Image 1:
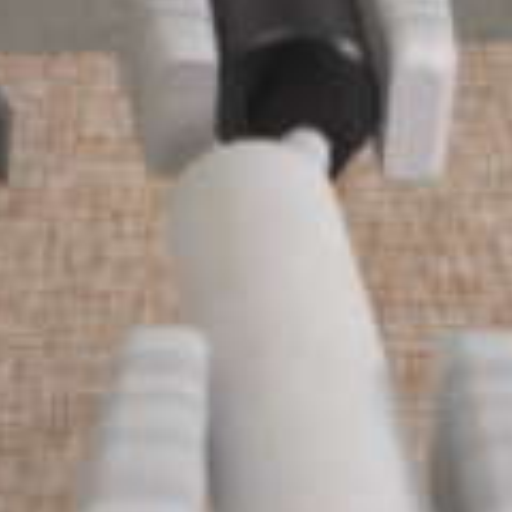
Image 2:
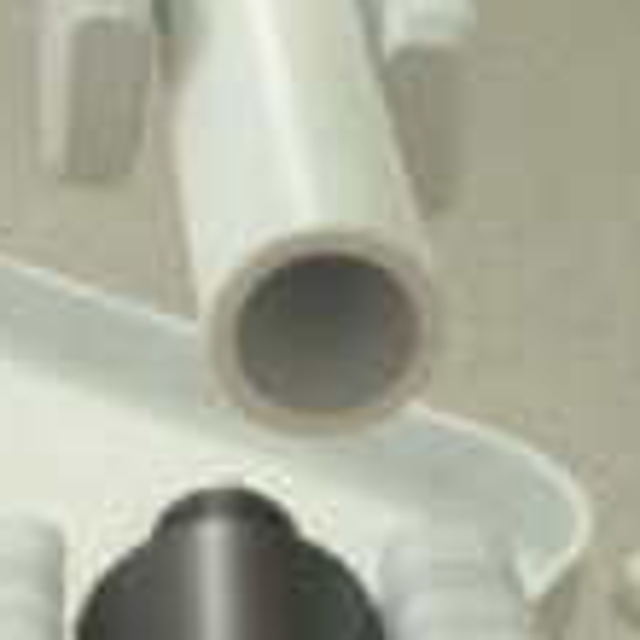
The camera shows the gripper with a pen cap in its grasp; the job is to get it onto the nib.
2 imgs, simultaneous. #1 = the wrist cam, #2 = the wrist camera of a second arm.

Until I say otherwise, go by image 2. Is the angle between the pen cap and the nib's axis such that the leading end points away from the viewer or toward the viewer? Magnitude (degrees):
1° away

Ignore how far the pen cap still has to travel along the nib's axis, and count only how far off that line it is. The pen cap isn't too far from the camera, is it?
No, it isn't.

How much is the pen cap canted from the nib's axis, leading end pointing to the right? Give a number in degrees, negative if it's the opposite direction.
3

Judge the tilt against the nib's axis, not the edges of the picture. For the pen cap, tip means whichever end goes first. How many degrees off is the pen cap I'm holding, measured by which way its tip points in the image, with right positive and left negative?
3°
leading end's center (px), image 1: [249, 215]
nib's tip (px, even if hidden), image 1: [308, 184]
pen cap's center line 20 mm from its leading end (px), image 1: [285, 363]
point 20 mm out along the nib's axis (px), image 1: [331, 319]
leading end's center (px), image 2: [326, 335]
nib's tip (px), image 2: [222, 493]
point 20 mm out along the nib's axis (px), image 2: [215, 303]
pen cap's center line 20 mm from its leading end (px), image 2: [288, 168]
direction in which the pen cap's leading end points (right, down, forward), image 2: [0.03, 0.47, -0.88]
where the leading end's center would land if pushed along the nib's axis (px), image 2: [337, 441]
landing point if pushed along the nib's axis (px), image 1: [241, 147]
